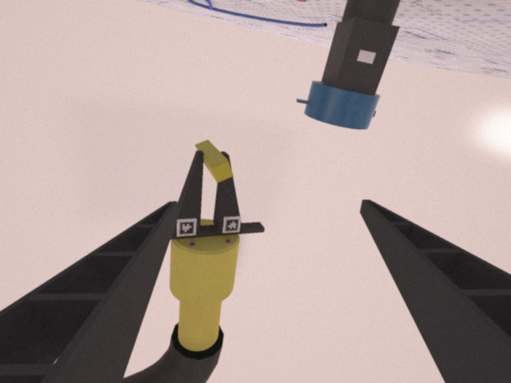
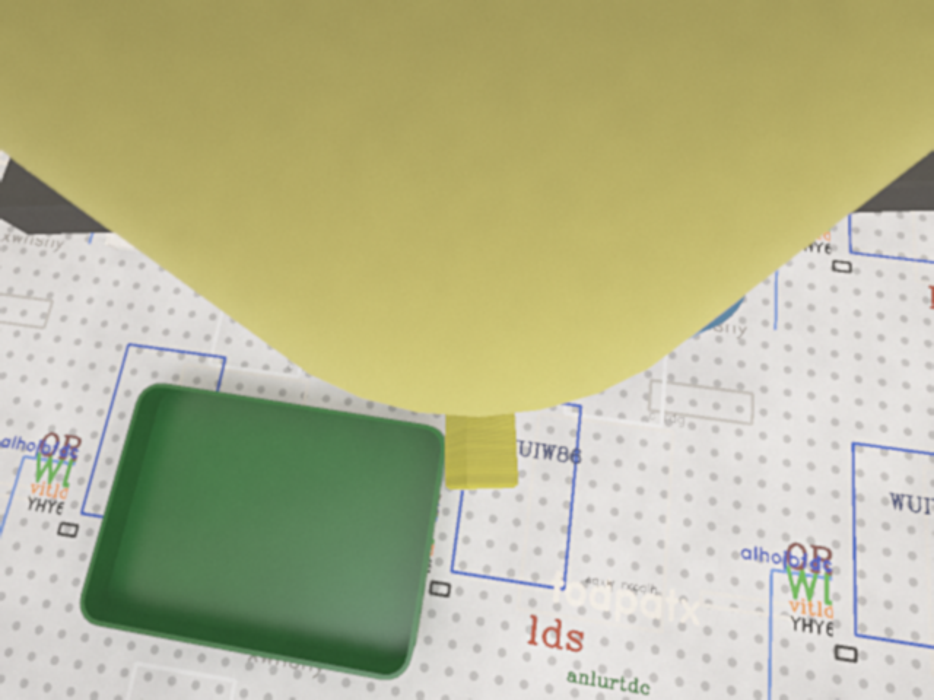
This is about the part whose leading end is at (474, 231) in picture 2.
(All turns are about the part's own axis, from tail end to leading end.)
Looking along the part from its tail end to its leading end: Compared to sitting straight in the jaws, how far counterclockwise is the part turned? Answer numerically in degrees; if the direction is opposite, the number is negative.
-25

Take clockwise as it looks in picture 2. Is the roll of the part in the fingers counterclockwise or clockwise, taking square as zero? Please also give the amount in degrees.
25° clockwise

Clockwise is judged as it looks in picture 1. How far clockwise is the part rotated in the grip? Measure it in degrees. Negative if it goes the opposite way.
-25
